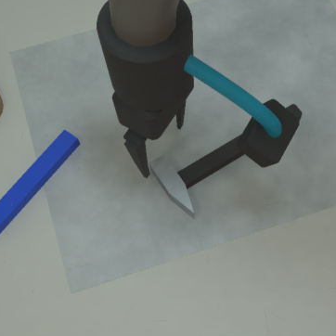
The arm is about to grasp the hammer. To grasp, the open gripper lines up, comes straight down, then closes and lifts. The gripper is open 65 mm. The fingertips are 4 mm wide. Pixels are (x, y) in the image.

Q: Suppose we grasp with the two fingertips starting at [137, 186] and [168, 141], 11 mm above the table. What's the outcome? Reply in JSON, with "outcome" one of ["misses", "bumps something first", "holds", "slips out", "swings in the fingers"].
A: {"outcome": "slips out"}
